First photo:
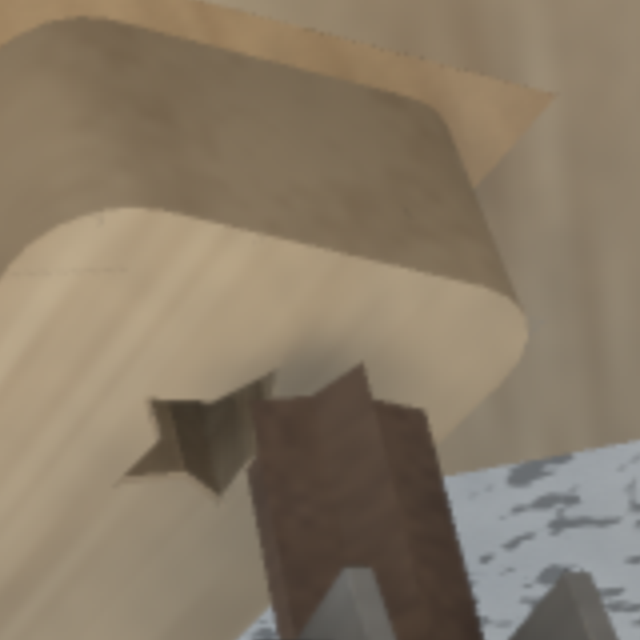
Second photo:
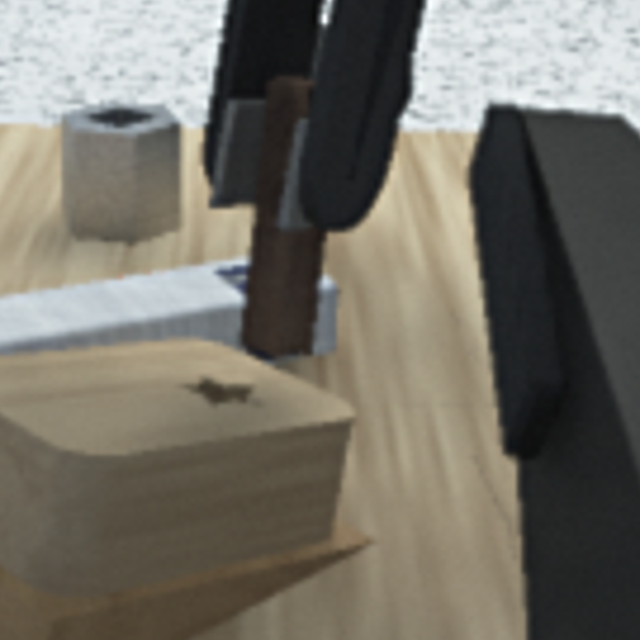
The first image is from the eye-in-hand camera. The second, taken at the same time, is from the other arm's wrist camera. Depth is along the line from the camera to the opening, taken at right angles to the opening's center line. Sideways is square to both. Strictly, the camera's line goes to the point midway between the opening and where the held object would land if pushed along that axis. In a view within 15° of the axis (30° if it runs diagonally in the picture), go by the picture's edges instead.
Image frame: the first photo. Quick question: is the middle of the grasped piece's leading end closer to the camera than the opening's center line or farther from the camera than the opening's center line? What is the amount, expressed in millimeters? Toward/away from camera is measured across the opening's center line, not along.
5.8 mm closer
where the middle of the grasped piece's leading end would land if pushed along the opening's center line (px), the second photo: (267, 387)
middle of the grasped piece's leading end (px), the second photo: (274, 347)
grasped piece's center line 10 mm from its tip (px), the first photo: (352, 546)
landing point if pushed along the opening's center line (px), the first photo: (304, 355)
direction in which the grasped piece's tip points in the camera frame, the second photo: [-0.10, 0.99, 0.13]
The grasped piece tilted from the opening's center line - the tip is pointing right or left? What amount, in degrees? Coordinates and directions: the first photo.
3 degrees right
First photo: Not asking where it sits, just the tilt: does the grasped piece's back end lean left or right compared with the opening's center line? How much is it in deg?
3 degrees left
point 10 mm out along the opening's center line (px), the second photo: (232, 325)
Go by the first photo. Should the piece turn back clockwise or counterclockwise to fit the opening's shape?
clockwise
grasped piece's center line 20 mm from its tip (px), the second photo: (289, 217)
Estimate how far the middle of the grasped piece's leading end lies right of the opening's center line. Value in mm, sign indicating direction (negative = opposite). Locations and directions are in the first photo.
6.7
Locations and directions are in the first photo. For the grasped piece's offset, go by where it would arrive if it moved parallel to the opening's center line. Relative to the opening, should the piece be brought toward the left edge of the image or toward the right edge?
It should be brought toward the left edge.
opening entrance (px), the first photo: (217, 440)
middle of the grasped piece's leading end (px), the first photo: (325, 424)
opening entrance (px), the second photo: (221, 390)
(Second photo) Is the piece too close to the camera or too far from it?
Too far
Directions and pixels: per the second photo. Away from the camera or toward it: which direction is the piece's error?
Away from the camera.
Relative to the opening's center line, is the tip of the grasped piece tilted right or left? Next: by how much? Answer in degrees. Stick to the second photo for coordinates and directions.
3 degrees right
